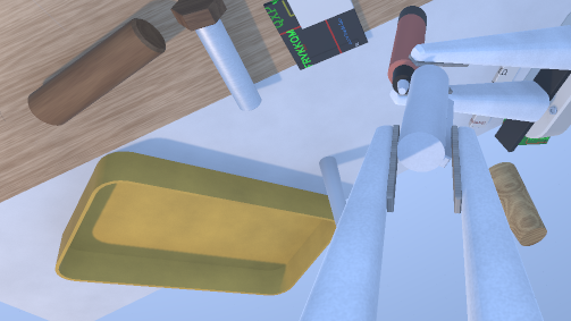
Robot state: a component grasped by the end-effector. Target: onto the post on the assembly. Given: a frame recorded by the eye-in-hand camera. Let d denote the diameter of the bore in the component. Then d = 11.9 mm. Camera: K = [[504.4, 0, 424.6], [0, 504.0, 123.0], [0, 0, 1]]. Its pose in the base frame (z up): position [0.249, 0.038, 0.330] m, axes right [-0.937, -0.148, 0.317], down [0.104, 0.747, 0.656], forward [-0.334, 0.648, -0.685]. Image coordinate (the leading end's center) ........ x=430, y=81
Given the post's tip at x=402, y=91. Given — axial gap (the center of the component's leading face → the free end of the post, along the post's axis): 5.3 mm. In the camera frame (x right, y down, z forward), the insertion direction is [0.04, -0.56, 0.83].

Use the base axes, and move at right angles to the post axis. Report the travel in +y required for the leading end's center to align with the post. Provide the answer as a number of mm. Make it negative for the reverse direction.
9

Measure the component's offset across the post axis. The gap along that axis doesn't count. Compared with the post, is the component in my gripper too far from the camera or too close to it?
It's too close to the camera.

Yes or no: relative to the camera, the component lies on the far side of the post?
No

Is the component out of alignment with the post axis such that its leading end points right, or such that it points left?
right

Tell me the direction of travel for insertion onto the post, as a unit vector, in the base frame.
[-0.37, 0.11, -0.92]

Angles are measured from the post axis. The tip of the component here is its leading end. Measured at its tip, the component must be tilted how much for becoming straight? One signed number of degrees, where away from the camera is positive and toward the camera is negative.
-2°

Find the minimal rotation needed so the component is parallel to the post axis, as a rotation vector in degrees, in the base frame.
[-2, -2, 1]

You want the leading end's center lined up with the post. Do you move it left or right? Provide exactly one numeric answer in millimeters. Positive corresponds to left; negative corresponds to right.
11

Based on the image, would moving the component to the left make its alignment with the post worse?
No
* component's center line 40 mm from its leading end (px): x=422, y=136
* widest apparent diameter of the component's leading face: 38 px
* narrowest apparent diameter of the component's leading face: 34 px
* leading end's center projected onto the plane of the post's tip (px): x=430, y=75
